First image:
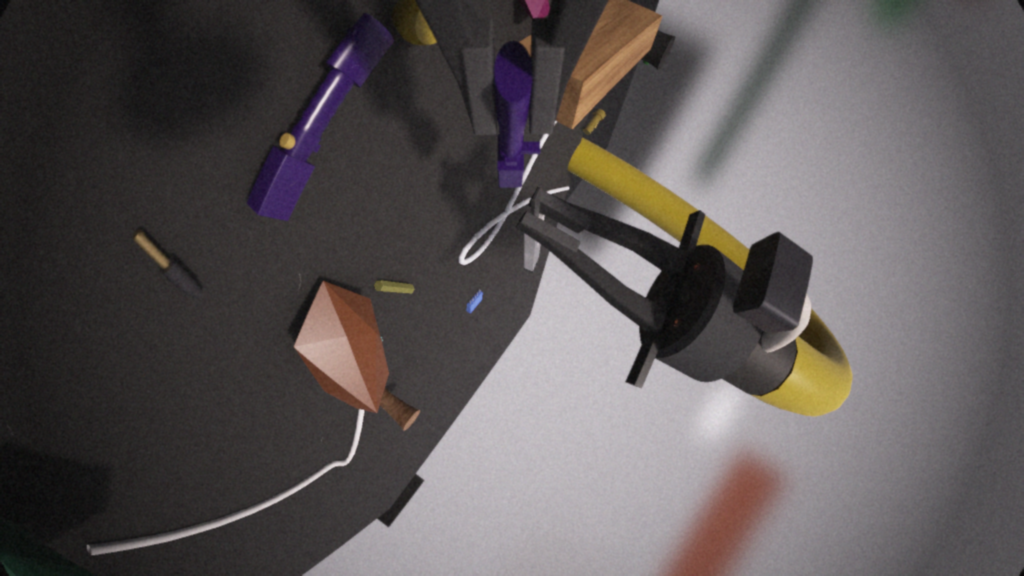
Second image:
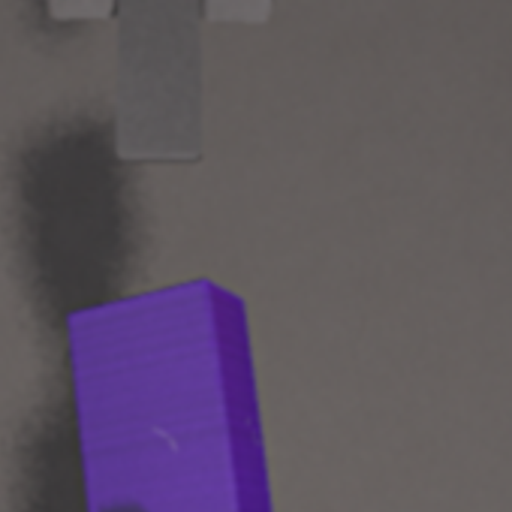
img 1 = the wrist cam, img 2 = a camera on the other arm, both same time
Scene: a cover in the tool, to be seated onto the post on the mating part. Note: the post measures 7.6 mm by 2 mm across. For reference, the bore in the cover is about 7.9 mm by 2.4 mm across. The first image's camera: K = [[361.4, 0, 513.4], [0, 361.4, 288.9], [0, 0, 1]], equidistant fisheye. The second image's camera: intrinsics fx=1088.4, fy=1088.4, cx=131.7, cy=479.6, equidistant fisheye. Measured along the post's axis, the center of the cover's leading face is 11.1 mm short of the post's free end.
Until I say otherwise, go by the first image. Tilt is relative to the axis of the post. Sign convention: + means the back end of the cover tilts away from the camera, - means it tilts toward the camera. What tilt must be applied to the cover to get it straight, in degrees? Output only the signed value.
+9.4

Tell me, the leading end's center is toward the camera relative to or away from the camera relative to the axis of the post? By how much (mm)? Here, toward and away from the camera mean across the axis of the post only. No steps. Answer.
6 mm away

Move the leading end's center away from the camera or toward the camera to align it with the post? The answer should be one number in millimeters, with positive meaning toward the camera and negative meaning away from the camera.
6

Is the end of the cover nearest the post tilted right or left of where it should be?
left

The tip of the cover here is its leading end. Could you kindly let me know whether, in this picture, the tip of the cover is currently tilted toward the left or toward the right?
The tip is tilted toward the left.

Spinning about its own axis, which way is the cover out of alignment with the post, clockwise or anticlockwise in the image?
It's out anticlockwise.

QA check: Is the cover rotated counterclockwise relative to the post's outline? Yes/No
Yes

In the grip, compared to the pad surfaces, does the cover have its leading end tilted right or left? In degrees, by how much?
1.2 degrees left
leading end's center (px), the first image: [510, 171]
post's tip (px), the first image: [536, 193]
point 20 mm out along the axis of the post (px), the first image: [537, 172]
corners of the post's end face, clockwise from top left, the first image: [538, 187], [540, 188], [534, 199], [532, 199]
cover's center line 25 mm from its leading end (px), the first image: [510, 149]
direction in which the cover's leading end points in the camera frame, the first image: [-0.02, 0.01, 1.00]
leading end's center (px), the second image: [155, 305]
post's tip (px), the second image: [159, 161]
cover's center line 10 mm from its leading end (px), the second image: [168, 403]
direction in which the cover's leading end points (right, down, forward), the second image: [-0.11, -0.99, 0.12]
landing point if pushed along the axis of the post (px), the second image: [156, 197]
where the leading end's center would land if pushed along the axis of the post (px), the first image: [511, 182]

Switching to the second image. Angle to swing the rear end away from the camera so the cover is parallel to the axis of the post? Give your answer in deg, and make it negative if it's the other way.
6.8

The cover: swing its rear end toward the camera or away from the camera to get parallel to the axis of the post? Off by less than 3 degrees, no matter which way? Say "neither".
away

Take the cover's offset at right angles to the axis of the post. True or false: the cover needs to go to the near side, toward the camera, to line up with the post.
True
